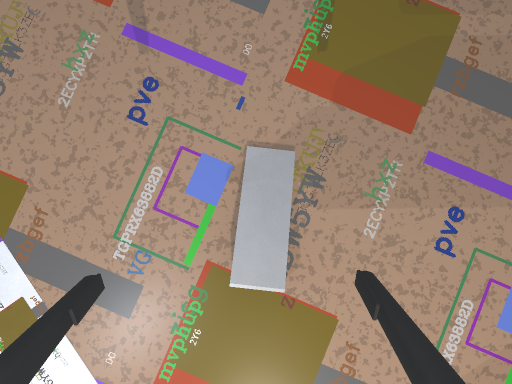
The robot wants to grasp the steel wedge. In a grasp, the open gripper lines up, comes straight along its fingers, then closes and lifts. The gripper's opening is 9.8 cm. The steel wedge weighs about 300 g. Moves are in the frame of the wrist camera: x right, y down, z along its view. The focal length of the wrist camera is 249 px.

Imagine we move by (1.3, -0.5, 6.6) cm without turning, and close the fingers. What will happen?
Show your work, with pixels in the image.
Open fingertips: (185, 237) and (334, 235)
Their height above the table: 1.3 cm
Way in: clear.
The fingers overlap it by 0.6 cm from their tips.
Width at the pads: 3.4 cm
Once gripped, the pads press on it about 10° from head-on.
Weight: about 300 g
Center of mass: (262, 231)
The pads can hold that.
Answer: It's held firmly, and lifts cleanly.

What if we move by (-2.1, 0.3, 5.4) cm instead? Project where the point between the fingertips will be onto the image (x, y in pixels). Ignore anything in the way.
(204, 252)

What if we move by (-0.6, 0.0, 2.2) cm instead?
(222, 262)

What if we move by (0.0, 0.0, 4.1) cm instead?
(237, 252)

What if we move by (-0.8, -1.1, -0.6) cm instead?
(206, 255)
